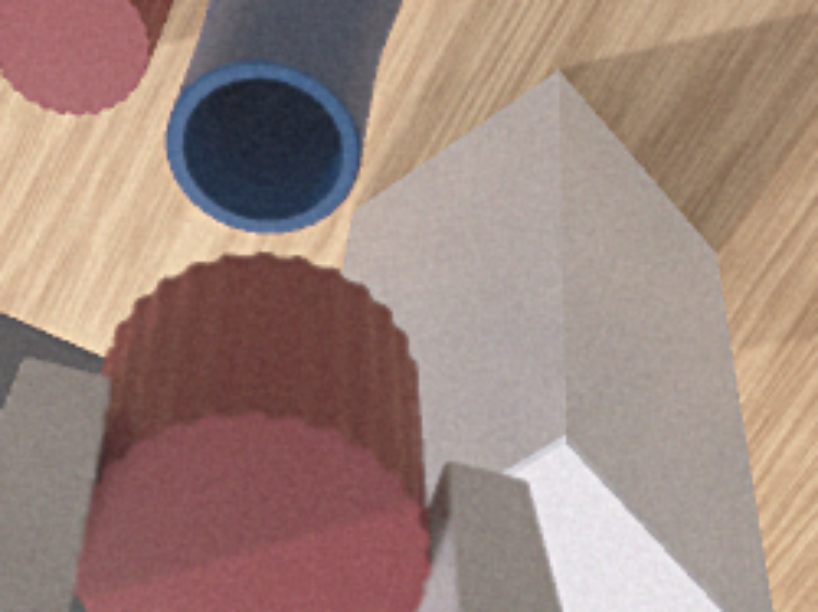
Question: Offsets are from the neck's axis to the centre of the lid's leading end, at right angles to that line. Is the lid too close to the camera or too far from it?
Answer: Too far

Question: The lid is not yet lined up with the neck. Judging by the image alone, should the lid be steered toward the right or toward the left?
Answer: Toward the left

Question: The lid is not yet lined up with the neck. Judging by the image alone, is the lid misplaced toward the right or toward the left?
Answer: Toward the right

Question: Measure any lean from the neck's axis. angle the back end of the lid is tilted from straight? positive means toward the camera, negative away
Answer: +3°

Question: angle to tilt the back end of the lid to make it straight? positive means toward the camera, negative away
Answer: -3°

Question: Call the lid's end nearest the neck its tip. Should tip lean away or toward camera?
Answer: toward

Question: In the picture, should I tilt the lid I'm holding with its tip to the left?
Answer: No

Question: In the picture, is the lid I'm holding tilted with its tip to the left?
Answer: Yes
